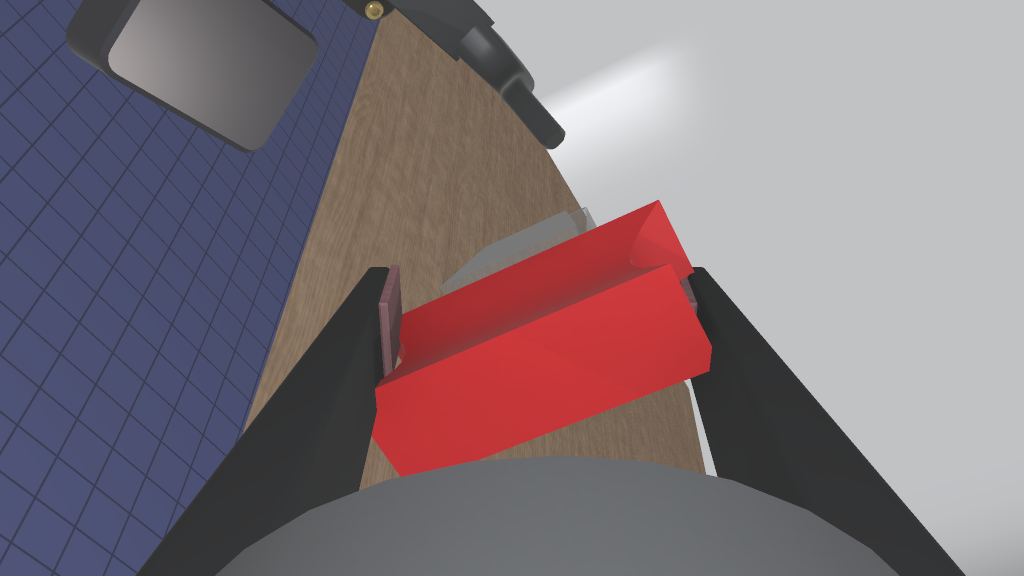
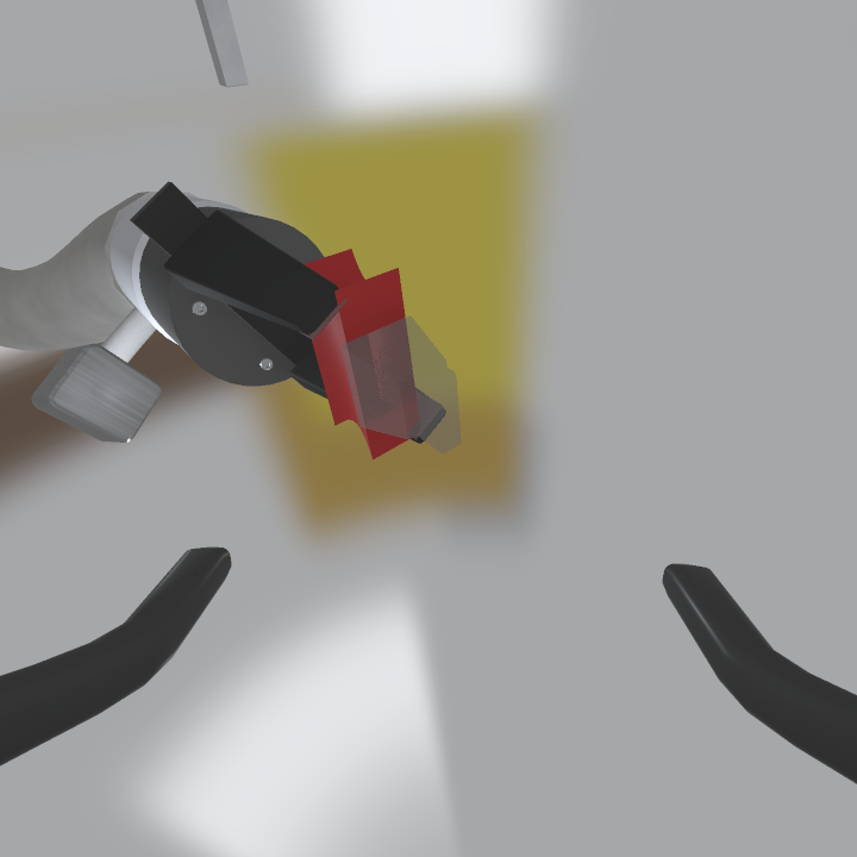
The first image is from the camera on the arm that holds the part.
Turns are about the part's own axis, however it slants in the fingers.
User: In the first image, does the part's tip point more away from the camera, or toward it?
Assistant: away
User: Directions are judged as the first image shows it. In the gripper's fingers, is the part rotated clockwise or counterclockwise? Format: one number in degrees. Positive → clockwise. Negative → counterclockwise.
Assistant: -28
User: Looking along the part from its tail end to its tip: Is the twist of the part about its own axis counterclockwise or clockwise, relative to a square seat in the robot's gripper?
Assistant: counterclockwise
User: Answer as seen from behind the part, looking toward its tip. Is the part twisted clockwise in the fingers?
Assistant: no
